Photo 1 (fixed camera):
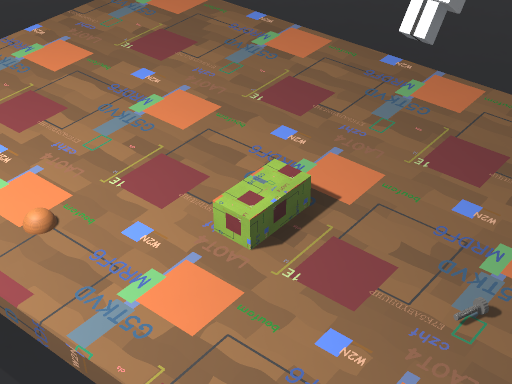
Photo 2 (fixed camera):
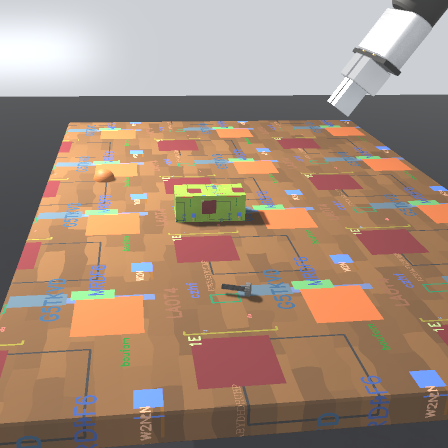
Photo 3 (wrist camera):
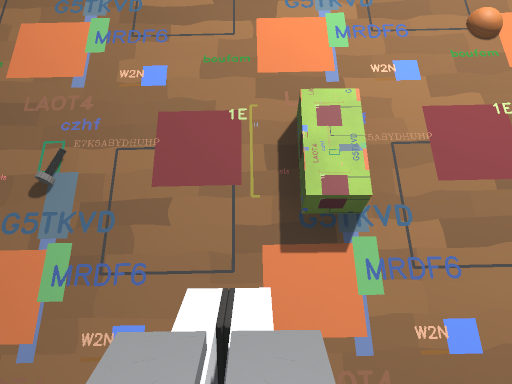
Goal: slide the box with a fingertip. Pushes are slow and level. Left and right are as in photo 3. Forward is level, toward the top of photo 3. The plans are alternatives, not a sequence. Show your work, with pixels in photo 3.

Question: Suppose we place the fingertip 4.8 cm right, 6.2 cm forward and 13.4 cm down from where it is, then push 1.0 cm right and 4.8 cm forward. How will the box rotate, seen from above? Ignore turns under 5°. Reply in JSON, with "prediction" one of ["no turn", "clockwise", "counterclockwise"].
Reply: Center of mass: [330, 150]
Path: [315, 251] to [325, 187]
Looking along the push, its line passes 0.1 cm right of the center of mass.
That leaves almost no lever to turn it.
Answer: {"prediction": "no turn"}

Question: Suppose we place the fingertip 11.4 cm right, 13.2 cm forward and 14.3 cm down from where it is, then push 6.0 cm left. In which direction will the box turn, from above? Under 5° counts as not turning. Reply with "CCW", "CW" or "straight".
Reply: Center of mass: [330, 150]
Path: [393, 166] to [315, 167]
Looking along the push, its line passes 1.3 cm left of the center of mass.
Pushing on the left turns it clockwise.
Answer: CW

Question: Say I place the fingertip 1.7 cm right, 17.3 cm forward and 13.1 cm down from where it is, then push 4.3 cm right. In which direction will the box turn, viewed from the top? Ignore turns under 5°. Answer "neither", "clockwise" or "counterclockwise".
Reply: Center of mass: [330, 150]
Path: [268, 114] to [323, 114]
Looking along the push, its line passes 2.8 cm left of the center of mass.
Pushing on the left turns it clockwise.
Answer: clockwise

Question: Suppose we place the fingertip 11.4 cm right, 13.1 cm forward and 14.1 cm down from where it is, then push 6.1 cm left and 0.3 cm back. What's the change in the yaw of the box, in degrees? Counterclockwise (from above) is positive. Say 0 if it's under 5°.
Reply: Center of mass: [330, 150]
Path: [395, 166] to [315, 170]
Looking along the push, its line passes 1.6 cm left of the center of mass.
Pushing on the left turns it clockwise.
Answer: -50

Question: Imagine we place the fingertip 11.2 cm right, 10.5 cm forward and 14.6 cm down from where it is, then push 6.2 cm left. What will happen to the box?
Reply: Center of mass: [330, 150]
Path: [394, 200] to [312, 200]
Looking along the push, its line passes 4.0 cm left of the center of mass.
Pushing on the left turns it clockwise.
Answer: It slides, and turns clockwise by about 45° (seen from above).
